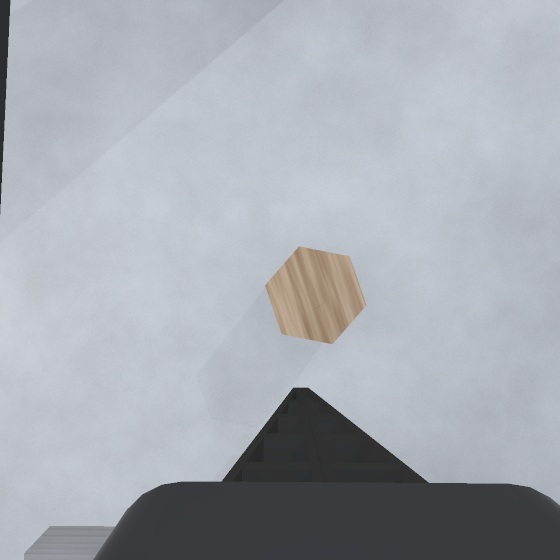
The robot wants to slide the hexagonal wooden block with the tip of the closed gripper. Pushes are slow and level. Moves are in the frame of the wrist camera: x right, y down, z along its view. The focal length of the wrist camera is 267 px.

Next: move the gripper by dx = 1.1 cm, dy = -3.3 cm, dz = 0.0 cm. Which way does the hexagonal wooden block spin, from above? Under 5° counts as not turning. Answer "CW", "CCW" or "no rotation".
CCW

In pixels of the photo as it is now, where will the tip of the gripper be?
(321, 326)

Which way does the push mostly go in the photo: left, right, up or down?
up

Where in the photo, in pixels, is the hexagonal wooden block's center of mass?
(312, 293)

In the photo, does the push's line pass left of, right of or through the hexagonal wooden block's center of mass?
Right of it
